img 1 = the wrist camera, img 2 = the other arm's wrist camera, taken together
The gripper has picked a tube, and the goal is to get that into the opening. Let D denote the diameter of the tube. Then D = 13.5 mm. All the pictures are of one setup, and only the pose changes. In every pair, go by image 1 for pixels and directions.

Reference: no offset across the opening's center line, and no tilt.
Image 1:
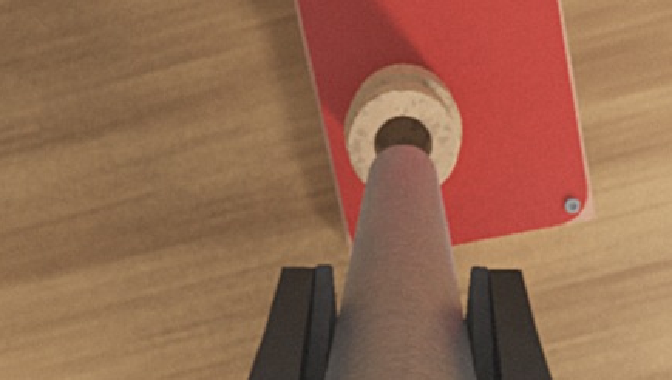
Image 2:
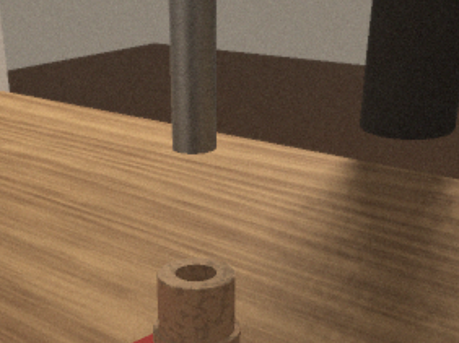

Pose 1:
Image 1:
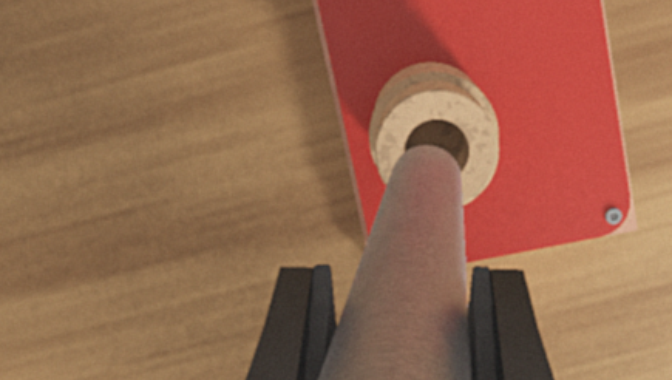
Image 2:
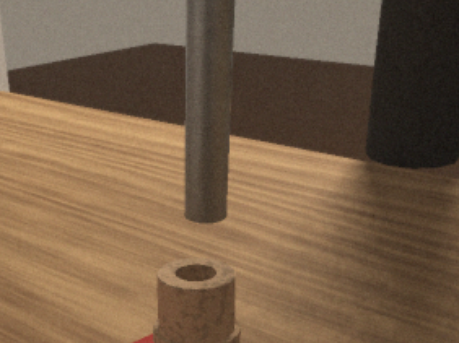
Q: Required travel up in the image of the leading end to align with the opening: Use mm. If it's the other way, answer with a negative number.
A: 2.1
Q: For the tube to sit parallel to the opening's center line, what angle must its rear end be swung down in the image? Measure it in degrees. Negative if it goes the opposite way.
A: 0.1
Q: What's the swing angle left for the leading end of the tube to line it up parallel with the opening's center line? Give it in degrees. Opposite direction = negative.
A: 3.0
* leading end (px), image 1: (426, 180)
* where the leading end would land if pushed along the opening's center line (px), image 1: (423, 161)

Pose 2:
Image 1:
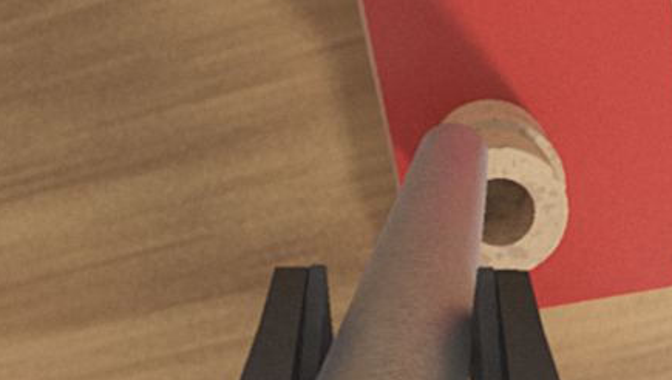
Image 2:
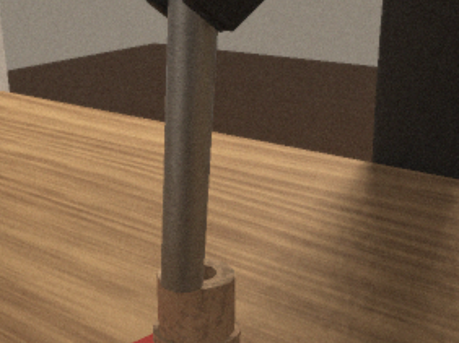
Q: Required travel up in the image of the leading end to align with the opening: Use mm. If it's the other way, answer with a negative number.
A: -11.2
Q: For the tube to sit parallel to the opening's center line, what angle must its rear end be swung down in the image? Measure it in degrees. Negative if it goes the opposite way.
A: -1.8
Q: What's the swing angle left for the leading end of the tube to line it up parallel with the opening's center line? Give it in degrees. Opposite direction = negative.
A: 3.5
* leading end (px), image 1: (452, 157)
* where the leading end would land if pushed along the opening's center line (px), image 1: (452, 155)

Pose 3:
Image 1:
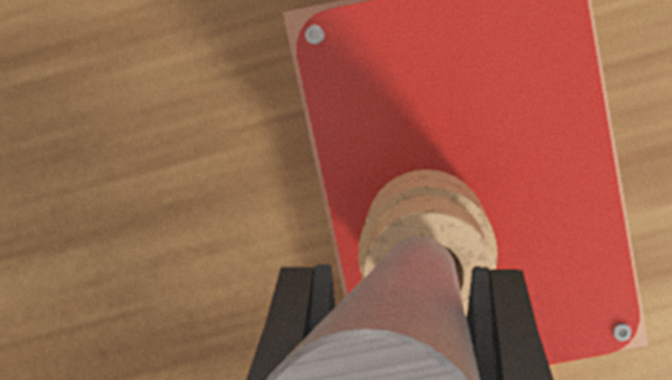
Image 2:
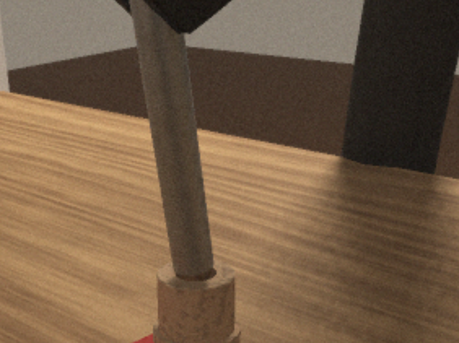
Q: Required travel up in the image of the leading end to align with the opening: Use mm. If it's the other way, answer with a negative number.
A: -2.1
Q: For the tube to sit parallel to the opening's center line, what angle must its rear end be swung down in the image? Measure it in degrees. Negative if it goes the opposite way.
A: 8.8
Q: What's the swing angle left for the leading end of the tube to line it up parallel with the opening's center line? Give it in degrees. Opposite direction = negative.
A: 1.6
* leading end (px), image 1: (419, 271)
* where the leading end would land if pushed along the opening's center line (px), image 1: (419, 266)

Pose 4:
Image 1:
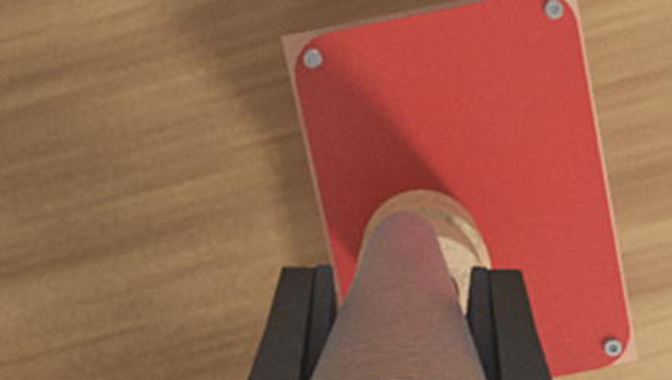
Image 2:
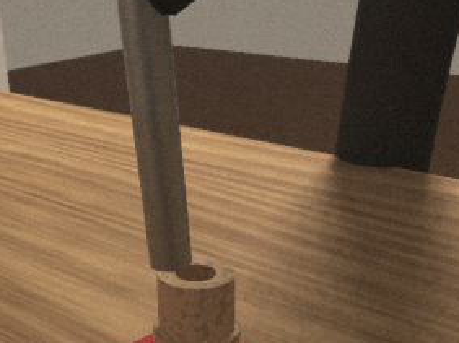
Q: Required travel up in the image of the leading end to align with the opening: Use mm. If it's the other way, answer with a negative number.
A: -12.0
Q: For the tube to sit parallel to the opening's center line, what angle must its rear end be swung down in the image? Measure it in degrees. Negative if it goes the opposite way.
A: 5.0
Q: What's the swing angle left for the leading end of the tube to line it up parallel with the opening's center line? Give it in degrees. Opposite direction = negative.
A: 0.1
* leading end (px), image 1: (404, 246)
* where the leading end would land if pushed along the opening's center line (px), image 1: (404, 238)

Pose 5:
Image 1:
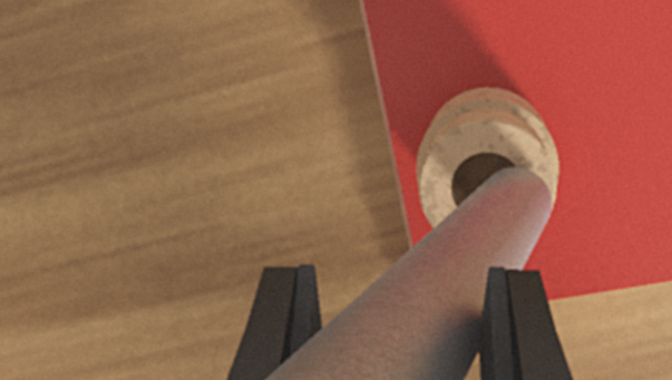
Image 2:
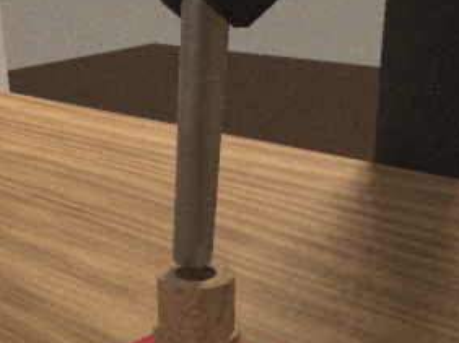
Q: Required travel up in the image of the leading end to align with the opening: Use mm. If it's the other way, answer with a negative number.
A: 2.1
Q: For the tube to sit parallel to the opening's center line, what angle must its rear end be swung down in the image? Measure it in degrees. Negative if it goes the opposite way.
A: 1.8
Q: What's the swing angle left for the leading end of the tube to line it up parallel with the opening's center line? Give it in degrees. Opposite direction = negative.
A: 9.2
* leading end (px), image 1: (515, 202)
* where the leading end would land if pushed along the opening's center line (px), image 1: (515, 199)
